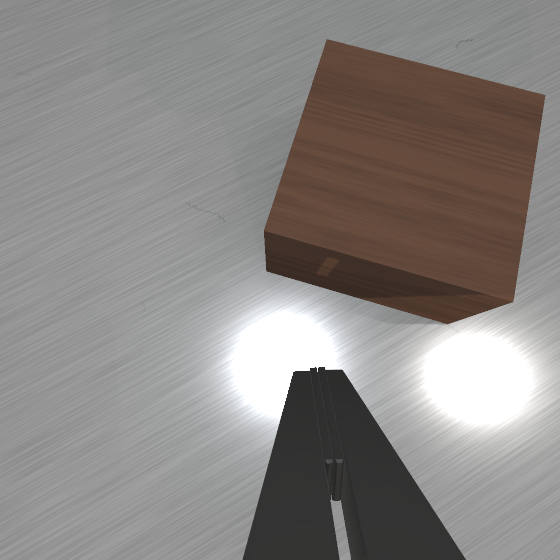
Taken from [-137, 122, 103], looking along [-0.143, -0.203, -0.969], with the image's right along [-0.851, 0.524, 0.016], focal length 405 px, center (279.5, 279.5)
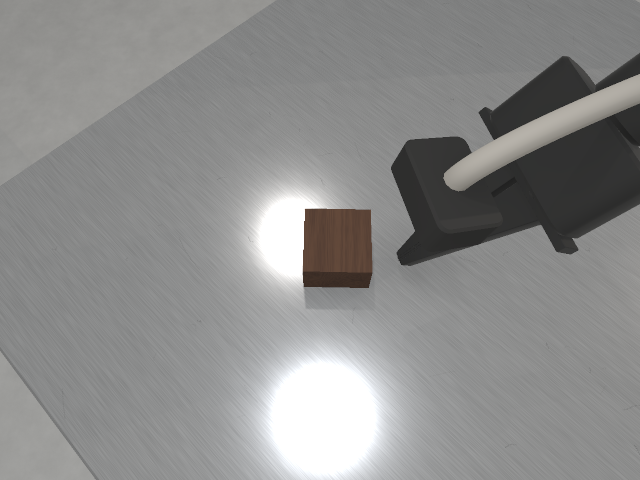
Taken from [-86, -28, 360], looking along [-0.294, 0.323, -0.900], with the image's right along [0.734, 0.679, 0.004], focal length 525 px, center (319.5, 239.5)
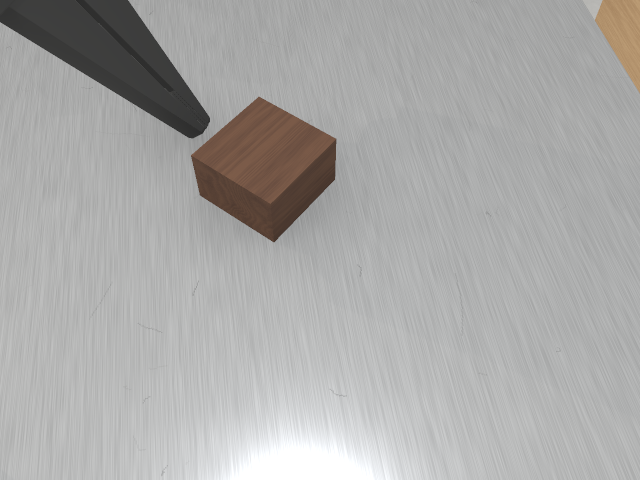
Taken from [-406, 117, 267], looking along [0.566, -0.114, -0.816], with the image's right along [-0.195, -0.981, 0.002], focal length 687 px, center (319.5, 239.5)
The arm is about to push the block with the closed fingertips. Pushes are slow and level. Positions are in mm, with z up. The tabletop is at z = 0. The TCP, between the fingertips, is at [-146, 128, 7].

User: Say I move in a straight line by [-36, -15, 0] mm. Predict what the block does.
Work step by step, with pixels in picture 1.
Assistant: The push goes from [316, 384] to [404, 255].
In picture 1, it goes mostly up.
The center of mass is at [391, 192]. Projected to the push's height, it's at [383, 205].
The push's line passes right of the center of mass.
Pushing up, right of the center of mass, turns it counterclockwise.
Answer: It slides, and turns counterclockwise by about 20° (seen from above).

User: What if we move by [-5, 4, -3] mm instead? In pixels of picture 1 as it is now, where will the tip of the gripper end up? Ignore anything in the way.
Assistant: [344, 389]

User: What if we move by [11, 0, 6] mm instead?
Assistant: [275, 413]

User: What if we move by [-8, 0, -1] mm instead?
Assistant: [344, 366]

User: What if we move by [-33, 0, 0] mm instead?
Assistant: [431, 310]
